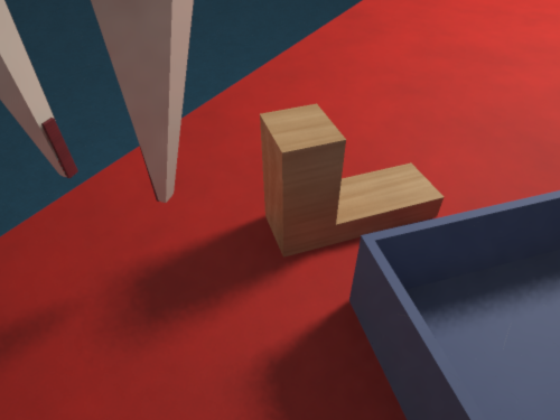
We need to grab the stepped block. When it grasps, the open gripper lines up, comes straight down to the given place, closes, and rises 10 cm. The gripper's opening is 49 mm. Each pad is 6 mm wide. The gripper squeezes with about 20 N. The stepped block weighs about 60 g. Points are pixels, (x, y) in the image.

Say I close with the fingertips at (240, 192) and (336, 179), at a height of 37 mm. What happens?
It's held firmly, and lifts cleanly.
